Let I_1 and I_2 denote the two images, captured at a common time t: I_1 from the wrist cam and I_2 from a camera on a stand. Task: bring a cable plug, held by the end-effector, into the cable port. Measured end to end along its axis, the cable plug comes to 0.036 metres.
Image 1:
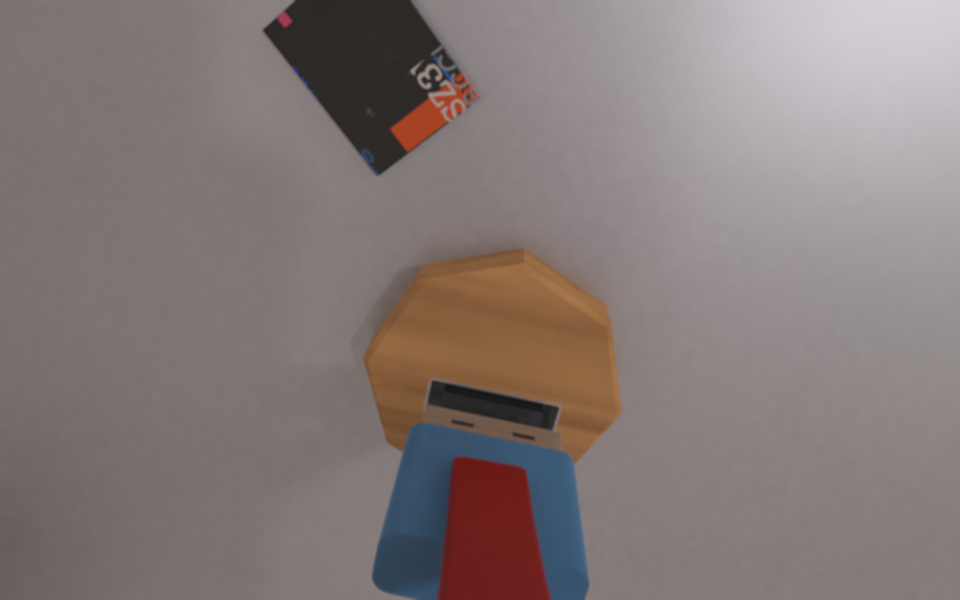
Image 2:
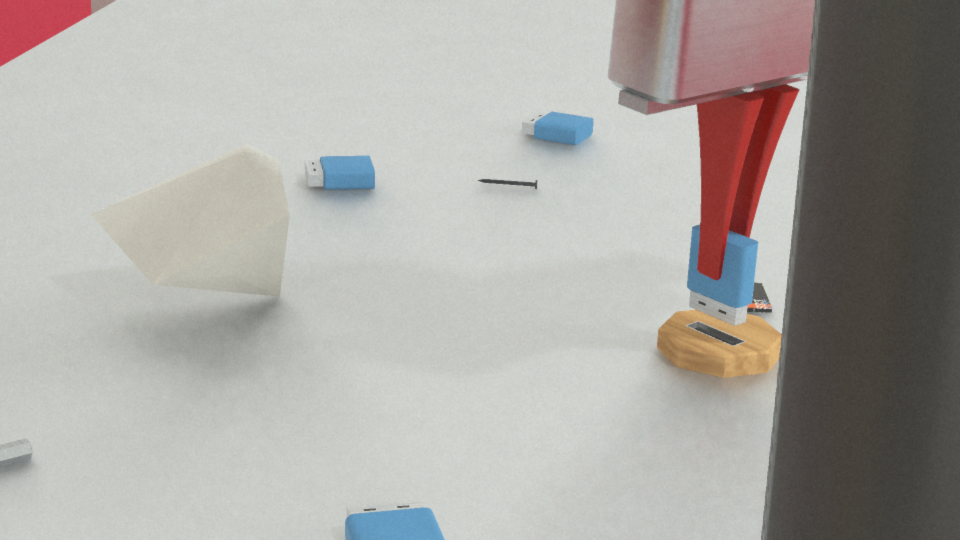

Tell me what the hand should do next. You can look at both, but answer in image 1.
It's lined up and straight, so guide it straight in.
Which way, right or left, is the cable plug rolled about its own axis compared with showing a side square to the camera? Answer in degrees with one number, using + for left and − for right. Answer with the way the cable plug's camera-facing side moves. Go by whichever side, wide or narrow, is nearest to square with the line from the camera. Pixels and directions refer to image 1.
-9
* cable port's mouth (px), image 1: (491, 409)
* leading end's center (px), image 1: (489, 433)
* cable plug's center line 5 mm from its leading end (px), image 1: (488, 449)
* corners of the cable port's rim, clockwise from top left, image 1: (431, 379), (559, 406), (550, 437), (425, 411)
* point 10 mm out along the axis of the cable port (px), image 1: (489, 437)
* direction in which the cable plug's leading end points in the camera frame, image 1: [0.05, -0.38, 0.92]
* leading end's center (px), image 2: (717, 314)
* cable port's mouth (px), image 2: (715, 333)
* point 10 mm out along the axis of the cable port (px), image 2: (717, 311)
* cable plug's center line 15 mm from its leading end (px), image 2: (720, 281)
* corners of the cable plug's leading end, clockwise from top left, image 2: (688, 306), (699, 303), (746, 322), (734, 326)
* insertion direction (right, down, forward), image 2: [-0.04, 0.93, 0.36]
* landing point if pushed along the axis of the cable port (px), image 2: (715, 333)
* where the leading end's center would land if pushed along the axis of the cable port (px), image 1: (491, 408)
